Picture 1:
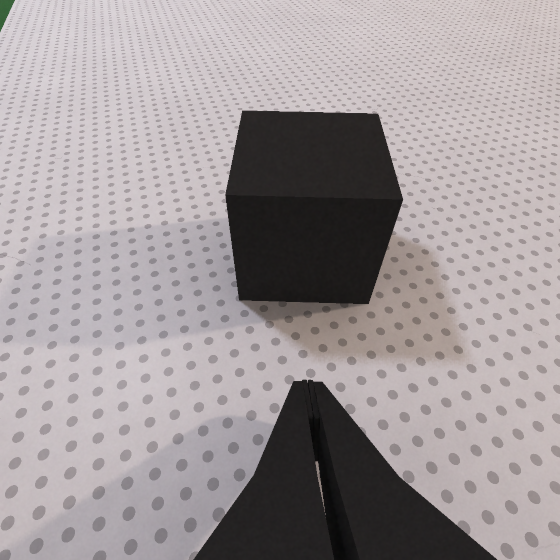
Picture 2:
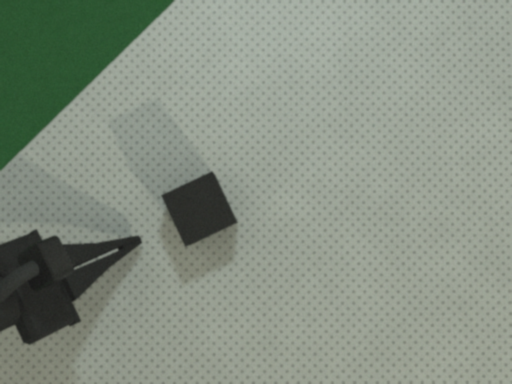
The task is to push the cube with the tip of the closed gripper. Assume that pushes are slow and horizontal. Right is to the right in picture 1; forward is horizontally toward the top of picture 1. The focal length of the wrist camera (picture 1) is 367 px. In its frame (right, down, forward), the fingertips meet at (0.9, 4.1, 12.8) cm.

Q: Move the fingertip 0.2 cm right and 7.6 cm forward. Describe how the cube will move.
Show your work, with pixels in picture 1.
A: The push goes from (306, 398) to (303, 243).
In picture 1, it goes mostly up.
The center of mass is at (306, 209). Projected to the push's height, it's at (304, 239).
The push's line passes through the center of mass.
Pushing up, through the center of mass, slides it with almost no turn.
Answer: It slides along with almost no turn.

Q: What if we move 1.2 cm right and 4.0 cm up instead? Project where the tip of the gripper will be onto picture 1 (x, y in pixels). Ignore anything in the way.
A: (360, 340)

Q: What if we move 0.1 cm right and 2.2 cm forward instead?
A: (305, 341)

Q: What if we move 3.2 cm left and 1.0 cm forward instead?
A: (217, 369)

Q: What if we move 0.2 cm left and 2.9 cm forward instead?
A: (298, 327)

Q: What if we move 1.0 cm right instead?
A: (334, 398)
